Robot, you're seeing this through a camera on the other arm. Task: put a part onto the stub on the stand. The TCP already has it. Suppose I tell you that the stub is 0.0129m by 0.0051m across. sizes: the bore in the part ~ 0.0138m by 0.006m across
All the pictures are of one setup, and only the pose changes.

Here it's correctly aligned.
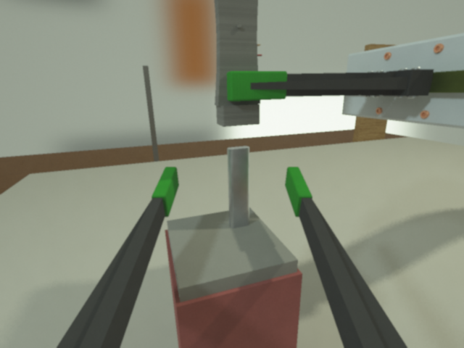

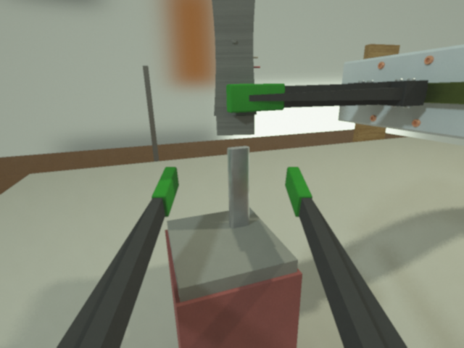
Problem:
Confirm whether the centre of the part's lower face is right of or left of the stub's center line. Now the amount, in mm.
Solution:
1 mm left
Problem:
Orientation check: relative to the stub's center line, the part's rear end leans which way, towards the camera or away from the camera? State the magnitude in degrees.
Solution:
0 deg
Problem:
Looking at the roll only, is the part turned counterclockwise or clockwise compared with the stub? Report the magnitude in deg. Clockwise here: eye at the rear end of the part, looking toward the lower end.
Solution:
19 deg clockwise

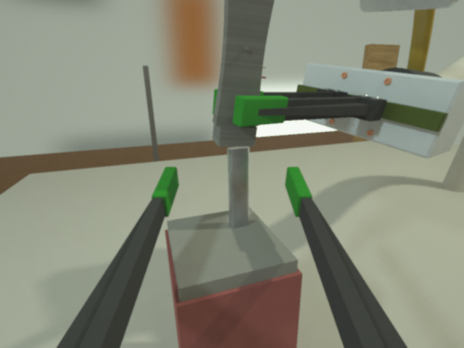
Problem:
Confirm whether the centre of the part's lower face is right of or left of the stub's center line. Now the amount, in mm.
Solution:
3 mm left
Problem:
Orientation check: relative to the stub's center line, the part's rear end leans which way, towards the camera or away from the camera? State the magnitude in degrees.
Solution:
7 deg towards
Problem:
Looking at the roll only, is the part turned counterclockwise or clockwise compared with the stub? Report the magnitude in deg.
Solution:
0 deg

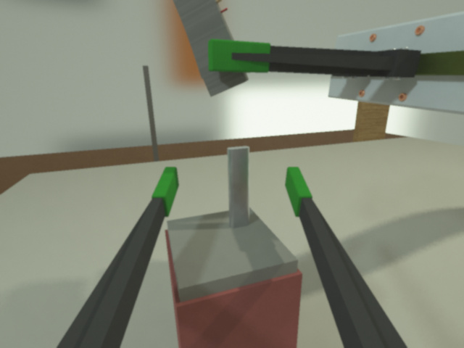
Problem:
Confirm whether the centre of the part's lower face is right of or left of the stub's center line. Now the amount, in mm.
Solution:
4 mm left
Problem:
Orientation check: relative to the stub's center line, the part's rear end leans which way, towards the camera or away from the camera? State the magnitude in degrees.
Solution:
2 deg towards
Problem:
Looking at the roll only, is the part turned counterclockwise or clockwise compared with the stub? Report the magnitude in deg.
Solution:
31 deg clockwise
